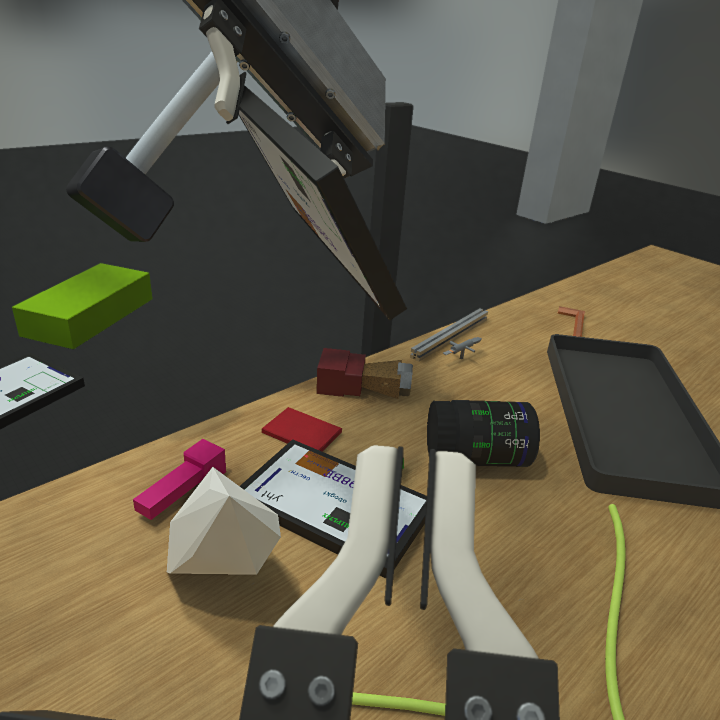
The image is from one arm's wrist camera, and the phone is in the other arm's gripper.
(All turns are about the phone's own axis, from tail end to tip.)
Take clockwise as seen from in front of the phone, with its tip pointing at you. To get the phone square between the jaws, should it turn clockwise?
No
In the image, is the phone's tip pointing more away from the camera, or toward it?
Toward
